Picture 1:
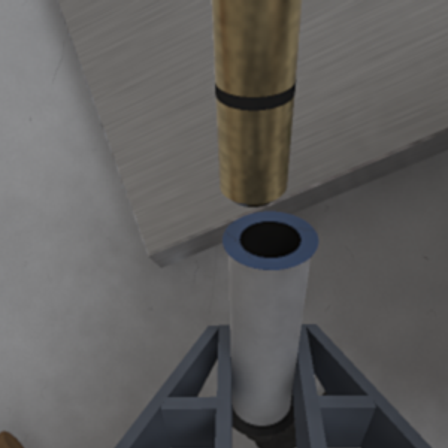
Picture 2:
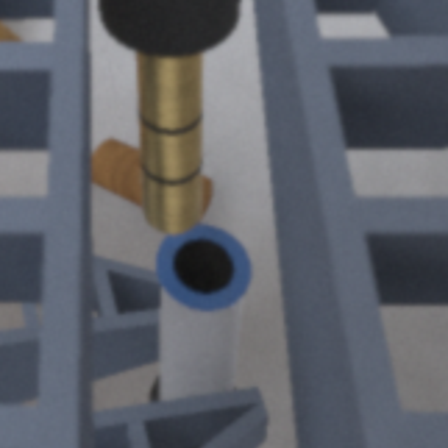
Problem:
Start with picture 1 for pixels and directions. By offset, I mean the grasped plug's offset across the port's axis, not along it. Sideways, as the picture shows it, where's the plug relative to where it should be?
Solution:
Too far left
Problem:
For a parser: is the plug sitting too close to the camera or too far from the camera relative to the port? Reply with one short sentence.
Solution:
It is too close to the camera.
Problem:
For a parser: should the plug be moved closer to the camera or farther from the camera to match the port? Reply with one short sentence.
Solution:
It should be moved farther from the camera.
